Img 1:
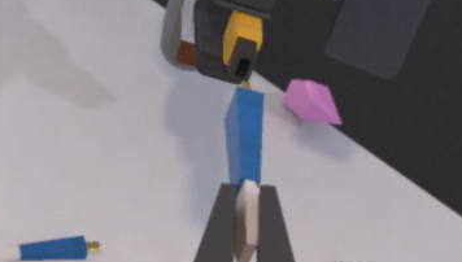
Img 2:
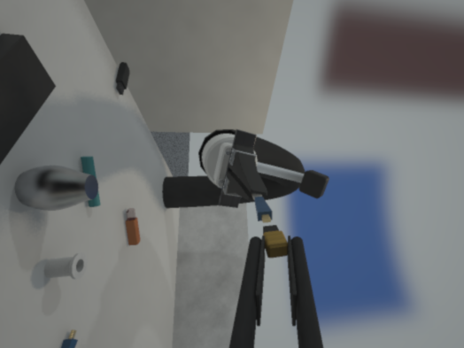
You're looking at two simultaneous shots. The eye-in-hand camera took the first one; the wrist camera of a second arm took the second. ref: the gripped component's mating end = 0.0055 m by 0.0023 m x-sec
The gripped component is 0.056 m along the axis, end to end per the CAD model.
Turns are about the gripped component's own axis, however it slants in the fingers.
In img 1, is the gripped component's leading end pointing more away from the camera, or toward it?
away

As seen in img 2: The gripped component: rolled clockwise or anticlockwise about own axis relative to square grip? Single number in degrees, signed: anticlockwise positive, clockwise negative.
17

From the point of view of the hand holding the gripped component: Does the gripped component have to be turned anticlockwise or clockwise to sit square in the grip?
anticlockwise
